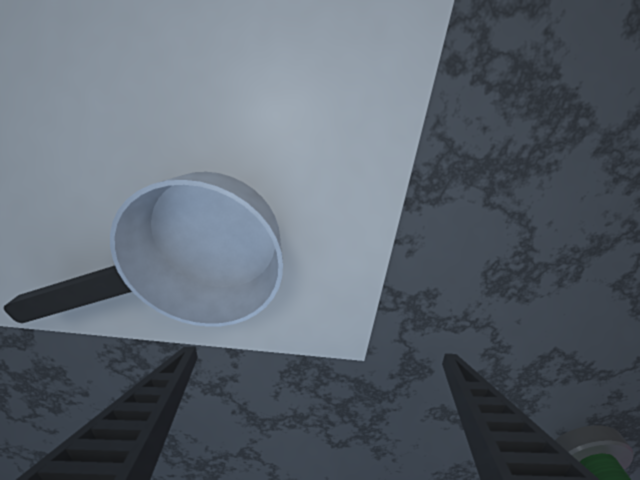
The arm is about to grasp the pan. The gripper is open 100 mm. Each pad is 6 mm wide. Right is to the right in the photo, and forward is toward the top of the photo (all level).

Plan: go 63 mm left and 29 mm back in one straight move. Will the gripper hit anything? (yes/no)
no
